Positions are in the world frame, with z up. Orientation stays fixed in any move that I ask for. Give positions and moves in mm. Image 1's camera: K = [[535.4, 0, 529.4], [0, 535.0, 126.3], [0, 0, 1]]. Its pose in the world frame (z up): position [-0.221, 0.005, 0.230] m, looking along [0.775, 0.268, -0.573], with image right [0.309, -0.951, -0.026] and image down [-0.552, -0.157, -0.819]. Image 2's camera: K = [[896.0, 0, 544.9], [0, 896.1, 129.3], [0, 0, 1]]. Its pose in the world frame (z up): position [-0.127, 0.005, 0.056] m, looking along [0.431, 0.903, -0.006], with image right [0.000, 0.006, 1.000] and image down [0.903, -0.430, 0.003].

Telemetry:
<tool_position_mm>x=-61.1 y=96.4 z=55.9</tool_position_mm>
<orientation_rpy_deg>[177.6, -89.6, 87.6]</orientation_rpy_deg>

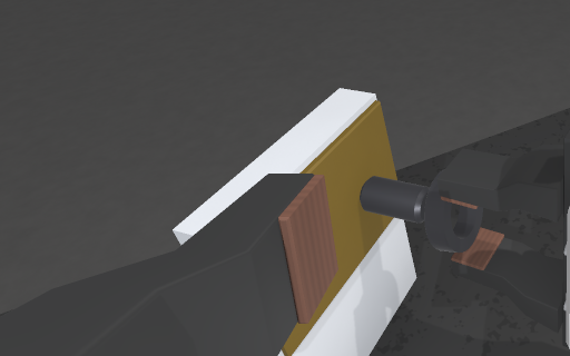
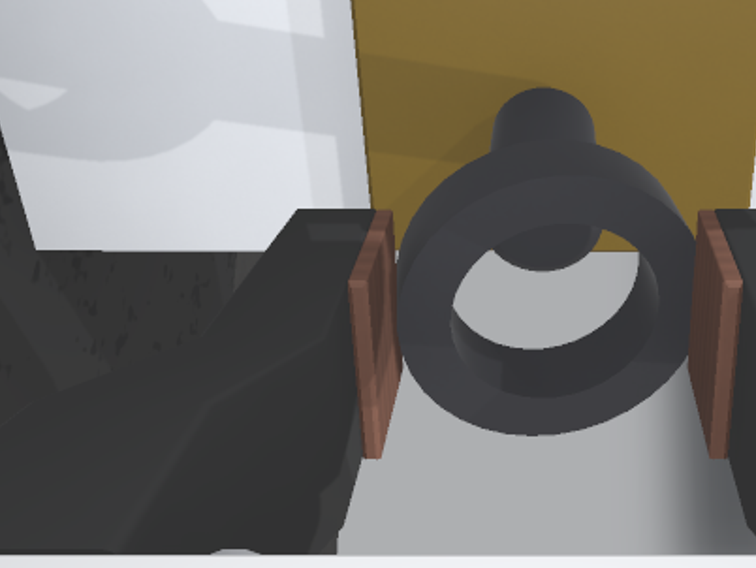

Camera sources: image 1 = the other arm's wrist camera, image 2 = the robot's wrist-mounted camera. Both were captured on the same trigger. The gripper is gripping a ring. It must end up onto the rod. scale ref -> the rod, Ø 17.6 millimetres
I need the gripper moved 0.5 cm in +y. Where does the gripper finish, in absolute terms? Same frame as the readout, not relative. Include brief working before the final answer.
Now at x=-61.1 y=96.4 z=55.9
Move by x=0.0 y=5.0 z=0.0
x: -61.1 + 0.0 = -61.1
y: 96.4 + 5.0 = 101.4
z: 55.9 + 0.0 = 55.9
Answer: x=-61.1 y=101.4 z=55.9

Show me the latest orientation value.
[177.6, -89.6, 87.6]
